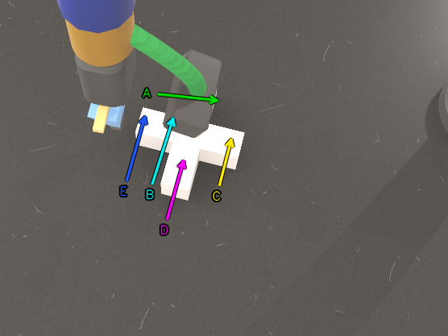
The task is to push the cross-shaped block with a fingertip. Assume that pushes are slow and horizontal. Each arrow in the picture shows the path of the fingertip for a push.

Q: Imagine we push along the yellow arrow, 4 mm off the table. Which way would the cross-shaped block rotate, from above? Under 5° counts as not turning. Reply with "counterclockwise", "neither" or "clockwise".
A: counterclockwise
